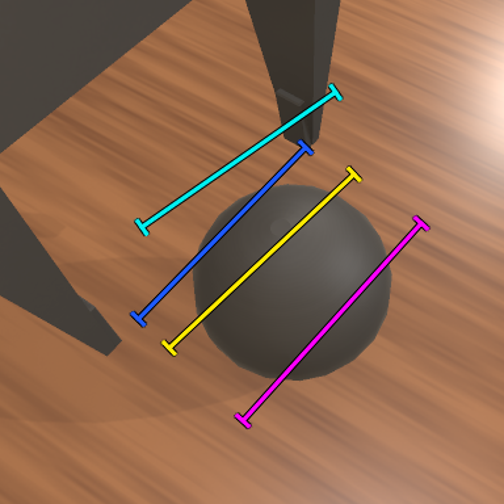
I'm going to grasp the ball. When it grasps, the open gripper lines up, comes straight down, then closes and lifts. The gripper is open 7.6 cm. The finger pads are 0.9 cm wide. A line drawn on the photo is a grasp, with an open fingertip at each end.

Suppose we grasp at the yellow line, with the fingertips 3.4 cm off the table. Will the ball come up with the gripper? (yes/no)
yes
